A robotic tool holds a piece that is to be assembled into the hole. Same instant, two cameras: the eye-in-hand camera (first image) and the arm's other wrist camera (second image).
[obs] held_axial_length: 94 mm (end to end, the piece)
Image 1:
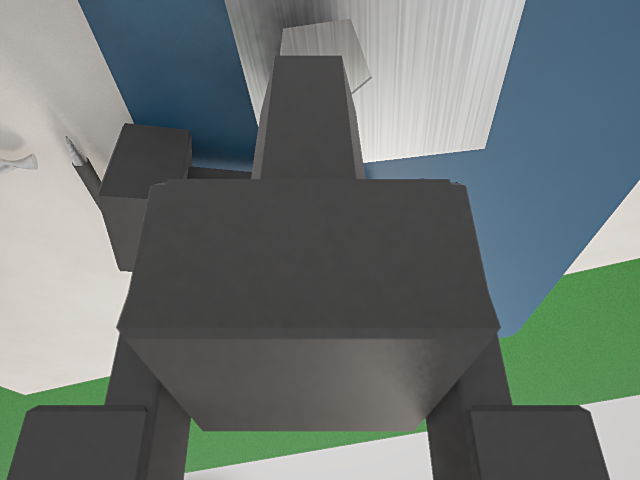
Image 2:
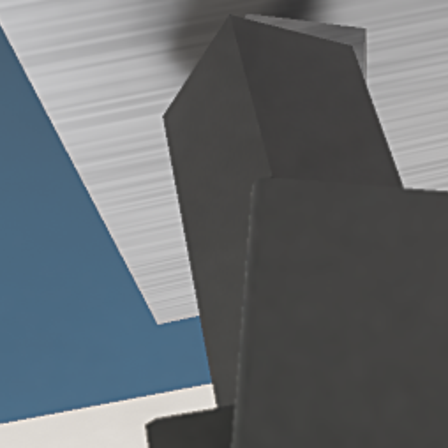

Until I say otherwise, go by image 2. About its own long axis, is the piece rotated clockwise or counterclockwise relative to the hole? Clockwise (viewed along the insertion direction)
Clockwise

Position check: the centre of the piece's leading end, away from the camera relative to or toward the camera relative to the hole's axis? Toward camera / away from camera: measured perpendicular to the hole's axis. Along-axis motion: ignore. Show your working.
Image 2: leading end at (265, 104), hole at (290, 96)
Image 1: leading end at (308, 97), hole at (321, 69)
Let g be the gap along the axis, d the offset away from image 2's camera, and s the offset to the right in image 2
s ≈ -4.5 mm
In image 2 it looks 0.1 mm out along the axis: 0.66 g + 0.75 d + 0.02 s = 0.1
In image 1 it looks -5.0 mm across the axis (right is positive): 0.99 d - 0.13 s = -5.0
Solving: g = 6.7 mm, d = -5.6 mm
So: Toward

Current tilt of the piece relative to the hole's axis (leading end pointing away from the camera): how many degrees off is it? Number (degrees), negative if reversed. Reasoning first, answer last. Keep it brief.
If it were straight, the piece would be seen about 42° from end-on
It's seen about 40° from end-on
Its tail end leans 42 - 40 = 2° toward the camera, so its leading end points away from the camera
So: 2
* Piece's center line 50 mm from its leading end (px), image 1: (308, 209)
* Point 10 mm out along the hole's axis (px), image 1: (322, 85)
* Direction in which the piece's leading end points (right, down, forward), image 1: [0.00, -0.77, 0.63]
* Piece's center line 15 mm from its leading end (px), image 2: (283, 172)
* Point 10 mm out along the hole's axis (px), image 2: (302, 138)
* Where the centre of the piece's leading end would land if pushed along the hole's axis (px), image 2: (257, 76)
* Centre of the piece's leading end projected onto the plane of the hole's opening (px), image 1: (307, 86)

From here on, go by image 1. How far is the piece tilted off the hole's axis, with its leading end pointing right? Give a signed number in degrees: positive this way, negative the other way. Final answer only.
1

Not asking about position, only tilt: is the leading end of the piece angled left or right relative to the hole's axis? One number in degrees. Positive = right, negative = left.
1
